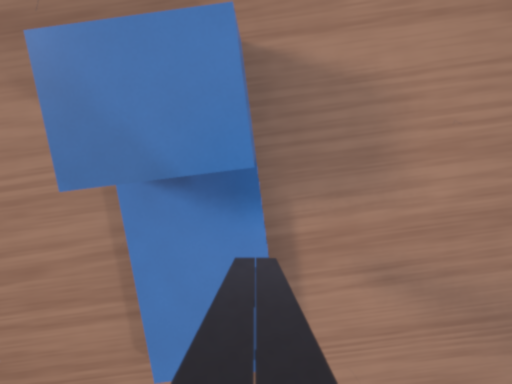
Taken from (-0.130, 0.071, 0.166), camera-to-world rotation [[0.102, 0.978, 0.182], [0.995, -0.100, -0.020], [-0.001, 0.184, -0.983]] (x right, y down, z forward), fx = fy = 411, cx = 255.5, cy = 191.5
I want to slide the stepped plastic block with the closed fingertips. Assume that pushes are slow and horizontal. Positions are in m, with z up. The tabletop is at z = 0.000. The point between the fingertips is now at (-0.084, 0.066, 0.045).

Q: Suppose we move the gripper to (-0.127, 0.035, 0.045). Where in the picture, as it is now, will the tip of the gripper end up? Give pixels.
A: (133, 139)

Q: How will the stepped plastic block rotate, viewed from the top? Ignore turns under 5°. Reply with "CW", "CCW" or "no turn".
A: no turn

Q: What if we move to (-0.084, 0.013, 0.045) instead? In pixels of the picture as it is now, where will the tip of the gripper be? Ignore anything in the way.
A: (85, 284)

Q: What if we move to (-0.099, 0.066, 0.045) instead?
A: (250, 222)

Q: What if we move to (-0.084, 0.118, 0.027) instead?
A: (401, 234)
